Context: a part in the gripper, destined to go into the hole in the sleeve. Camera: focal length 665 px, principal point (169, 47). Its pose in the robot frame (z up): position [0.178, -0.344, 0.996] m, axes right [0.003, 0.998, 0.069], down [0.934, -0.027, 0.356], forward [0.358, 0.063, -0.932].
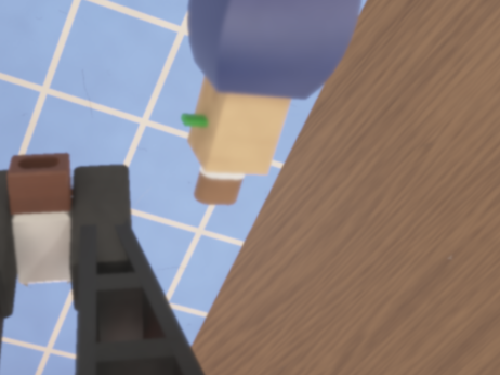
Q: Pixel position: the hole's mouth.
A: (38, 162)

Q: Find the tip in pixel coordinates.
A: (214, 198)

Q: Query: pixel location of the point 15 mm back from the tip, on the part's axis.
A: (240, 107)

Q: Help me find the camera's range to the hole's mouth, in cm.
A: 11.7 cm

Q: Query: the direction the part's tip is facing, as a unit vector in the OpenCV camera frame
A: [-0.22, 0.91, 0.34]

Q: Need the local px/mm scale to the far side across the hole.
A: 3.2

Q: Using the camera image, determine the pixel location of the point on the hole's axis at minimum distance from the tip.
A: (37, 143)

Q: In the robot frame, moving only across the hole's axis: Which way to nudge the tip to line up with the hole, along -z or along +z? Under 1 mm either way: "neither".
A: -z

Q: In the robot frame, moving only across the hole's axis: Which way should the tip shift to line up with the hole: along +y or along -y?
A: -y

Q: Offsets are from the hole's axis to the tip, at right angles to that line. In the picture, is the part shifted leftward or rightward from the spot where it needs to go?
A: It's shifted rightward.

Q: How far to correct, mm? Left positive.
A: 27.4 mm

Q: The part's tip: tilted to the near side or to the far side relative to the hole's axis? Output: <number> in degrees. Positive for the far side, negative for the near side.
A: 0

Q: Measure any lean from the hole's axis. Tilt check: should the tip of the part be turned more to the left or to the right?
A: right

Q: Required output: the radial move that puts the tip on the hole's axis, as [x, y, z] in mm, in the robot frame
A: [-0.3, -27.7, -18.0]

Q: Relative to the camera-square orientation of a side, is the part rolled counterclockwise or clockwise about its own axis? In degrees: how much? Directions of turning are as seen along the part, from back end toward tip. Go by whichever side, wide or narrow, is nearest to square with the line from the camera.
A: 29° counterclockwise

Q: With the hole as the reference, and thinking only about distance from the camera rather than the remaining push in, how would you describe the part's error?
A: Closer to the camera than the target

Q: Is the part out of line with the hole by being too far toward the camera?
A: Yes

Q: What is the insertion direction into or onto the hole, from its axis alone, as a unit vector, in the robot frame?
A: [1.00, 0.00, -0.02]

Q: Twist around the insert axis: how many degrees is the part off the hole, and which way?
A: 11°, counterclockwise

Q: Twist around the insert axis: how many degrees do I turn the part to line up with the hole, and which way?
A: 11°, clockwise
